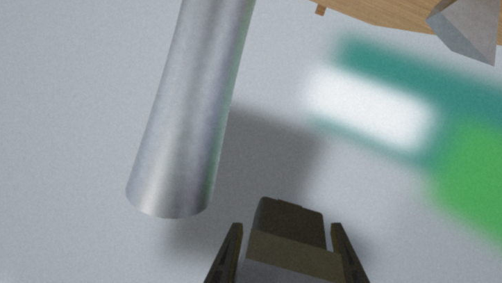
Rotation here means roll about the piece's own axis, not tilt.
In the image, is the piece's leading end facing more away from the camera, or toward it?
Away
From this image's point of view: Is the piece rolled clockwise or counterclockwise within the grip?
Clockwise
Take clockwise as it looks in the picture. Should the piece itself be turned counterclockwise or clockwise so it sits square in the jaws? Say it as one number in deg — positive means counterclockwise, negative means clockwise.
19
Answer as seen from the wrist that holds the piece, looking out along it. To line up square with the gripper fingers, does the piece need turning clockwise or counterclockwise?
Counterclockwise
